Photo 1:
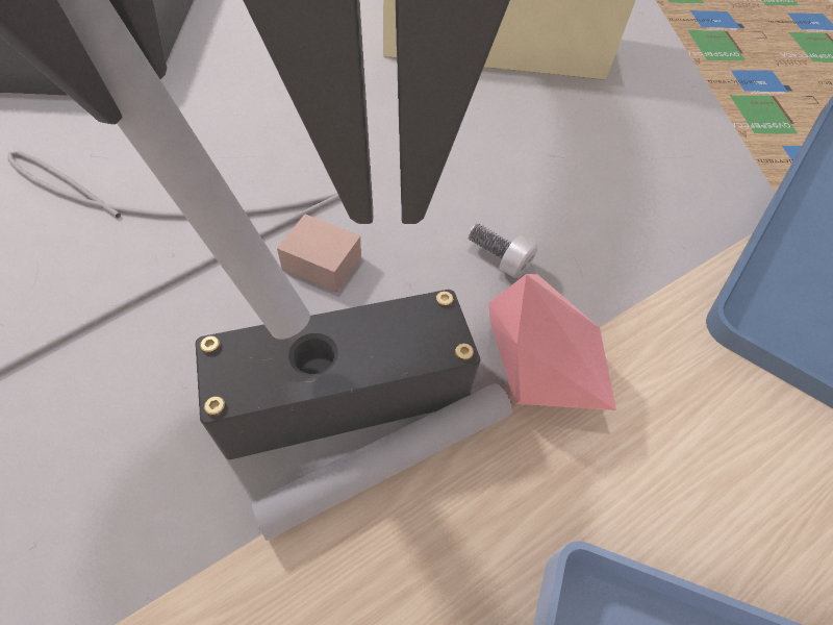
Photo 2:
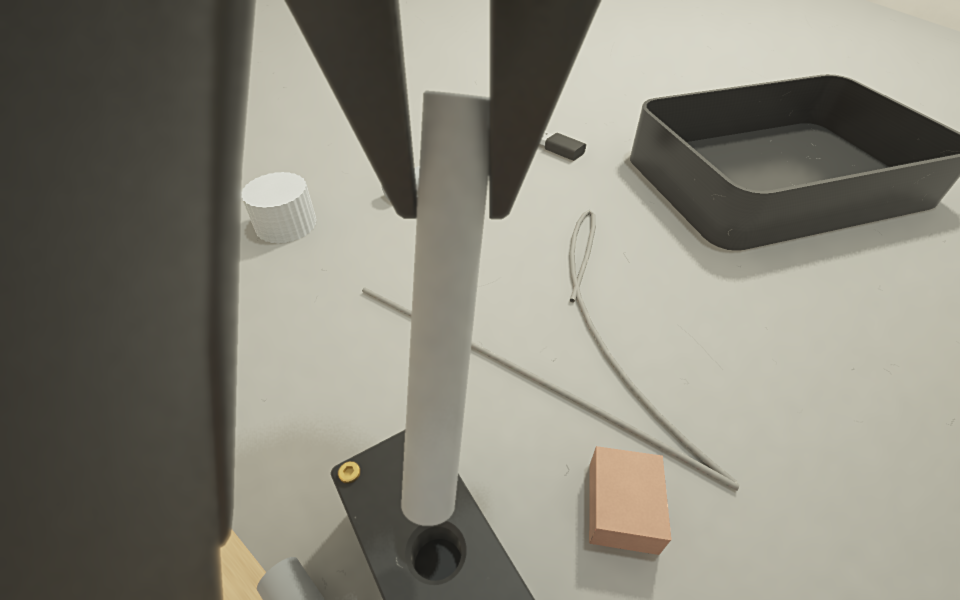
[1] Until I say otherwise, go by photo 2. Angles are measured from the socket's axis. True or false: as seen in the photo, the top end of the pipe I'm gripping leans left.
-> False
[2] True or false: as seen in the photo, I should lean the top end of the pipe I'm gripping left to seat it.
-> True
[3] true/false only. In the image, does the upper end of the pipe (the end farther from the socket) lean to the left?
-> false
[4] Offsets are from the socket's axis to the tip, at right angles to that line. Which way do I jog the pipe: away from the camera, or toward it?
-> toward
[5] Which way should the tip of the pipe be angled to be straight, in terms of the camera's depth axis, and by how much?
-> Away from the camera, 23°
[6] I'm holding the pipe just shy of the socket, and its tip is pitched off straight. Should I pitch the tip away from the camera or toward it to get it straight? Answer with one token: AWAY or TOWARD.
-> AWAY
